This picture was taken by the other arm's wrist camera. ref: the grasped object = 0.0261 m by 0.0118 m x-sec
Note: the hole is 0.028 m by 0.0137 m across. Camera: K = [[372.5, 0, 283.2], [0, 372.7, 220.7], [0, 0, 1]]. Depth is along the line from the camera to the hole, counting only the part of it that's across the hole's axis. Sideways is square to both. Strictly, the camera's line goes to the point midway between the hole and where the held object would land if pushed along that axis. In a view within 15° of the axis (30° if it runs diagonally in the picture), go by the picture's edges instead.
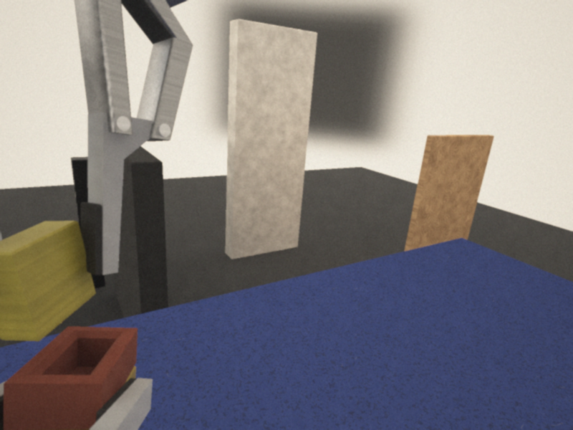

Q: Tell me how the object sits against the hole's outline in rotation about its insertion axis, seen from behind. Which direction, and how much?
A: Clockwise, 15 degrees
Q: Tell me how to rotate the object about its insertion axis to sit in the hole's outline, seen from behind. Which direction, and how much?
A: Counterclockwise, 15 degrees
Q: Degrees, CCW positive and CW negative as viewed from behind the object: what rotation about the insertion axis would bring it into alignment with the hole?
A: 15°
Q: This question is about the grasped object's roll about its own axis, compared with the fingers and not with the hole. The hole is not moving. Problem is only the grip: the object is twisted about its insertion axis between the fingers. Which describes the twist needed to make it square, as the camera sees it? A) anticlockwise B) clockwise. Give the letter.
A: B
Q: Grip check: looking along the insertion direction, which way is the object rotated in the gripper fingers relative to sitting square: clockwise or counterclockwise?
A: Counterclockwise
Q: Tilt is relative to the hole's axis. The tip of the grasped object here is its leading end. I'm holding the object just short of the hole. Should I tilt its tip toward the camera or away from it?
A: Toward the camera.
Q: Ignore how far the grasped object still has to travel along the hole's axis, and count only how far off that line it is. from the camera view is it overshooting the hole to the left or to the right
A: to the left
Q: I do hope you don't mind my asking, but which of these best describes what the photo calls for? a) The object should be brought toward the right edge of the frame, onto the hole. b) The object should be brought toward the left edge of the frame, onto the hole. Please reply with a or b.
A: a
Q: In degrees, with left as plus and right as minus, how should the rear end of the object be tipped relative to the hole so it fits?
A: -13°
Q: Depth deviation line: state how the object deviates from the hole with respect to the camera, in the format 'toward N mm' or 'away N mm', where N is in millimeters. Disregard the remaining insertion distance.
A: toward 3 mm
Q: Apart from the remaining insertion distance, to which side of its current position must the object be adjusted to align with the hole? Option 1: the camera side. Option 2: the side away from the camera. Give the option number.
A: 2
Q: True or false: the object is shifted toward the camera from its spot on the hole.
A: True
